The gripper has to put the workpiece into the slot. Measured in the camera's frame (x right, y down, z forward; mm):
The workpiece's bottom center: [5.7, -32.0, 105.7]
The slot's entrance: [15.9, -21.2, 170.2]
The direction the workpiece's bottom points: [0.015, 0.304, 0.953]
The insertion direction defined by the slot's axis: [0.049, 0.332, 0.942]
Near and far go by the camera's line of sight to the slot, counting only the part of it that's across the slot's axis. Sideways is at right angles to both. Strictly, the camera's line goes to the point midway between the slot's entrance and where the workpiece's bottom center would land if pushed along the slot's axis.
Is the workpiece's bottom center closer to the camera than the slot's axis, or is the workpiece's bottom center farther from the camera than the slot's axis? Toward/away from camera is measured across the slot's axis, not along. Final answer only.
Closer
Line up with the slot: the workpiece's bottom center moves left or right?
Right
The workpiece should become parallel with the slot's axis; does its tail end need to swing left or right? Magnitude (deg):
2 degrees left
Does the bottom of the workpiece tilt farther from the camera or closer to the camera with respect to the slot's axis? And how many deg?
2 degrees farther
